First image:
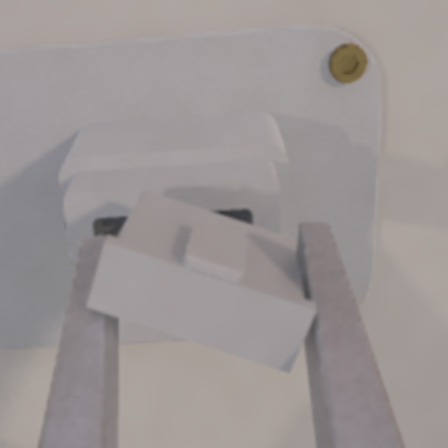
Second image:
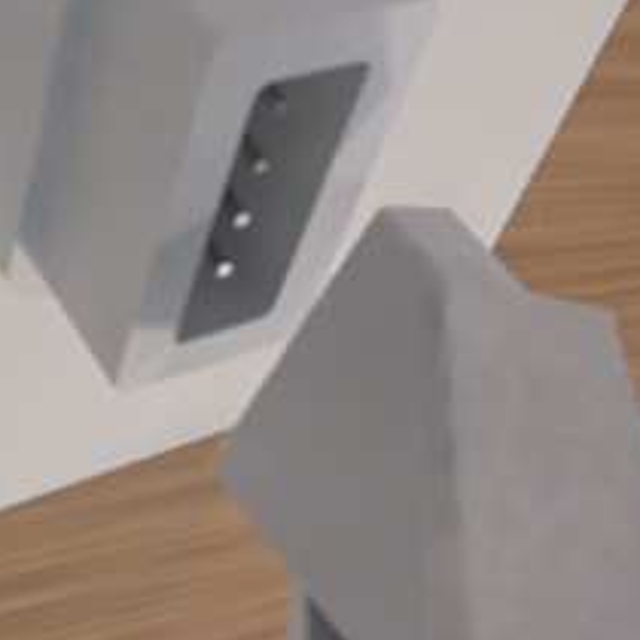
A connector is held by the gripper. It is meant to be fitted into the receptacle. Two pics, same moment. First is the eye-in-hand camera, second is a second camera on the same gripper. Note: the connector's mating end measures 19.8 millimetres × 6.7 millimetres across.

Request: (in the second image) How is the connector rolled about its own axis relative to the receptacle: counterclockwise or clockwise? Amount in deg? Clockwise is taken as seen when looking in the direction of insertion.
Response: 21 deg clockwise

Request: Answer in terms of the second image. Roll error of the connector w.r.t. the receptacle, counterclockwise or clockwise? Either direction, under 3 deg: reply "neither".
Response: Clockwise

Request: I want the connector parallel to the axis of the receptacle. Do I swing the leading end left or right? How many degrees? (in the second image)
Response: 5 deg right

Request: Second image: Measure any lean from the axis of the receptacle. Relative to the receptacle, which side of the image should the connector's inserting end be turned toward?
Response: Right

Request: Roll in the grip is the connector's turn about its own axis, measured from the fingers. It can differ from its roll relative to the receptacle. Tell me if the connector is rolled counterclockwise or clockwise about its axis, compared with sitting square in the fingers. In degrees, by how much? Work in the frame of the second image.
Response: 21 deg clockwise

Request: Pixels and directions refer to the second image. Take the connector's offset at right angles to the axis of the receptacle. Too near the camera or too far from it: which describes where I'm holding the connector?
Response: Too far from it.

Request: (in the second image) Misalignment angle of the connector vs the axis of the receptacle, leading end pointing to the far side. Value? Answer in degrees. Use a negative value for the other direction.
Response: 1

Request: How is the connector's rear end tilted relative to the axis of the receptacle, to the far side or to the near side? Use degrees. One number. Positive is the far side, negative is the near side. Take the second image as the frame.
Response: -1
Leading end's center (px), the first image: (212, 239)
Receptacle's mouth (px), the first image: (173, 240)
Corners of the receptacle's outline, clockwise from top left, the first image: (91, 218), (252, 208), (254, 262), (98, 271)
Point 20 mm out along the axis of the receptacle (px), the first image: (168, 308)
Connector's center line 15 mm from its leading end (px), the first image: (204, 284)
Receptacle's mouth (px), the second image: (265, 213)
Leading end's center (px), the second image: (323, 340)
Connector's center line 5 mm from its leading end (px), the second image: (375, 401)
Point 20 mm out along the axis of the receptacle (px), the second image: (465, 495)
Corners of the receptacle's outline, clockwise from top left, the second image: (257, 84), (375, 57), (271, 315), (170, 347)
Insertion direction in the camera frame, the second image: [-0.53, -0.80, 0.28]
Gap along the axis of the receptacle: 5.8 mm
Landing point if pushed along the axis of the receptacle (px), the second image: (271, 265)
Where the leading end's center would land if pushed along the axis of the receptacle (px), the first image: (212, 223)

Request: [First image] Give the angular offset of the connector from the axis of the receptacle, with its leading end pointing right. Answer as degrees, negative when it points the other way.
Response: 4

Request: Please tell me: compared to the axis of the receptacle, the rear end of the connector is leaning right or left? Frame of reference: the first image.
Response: Left
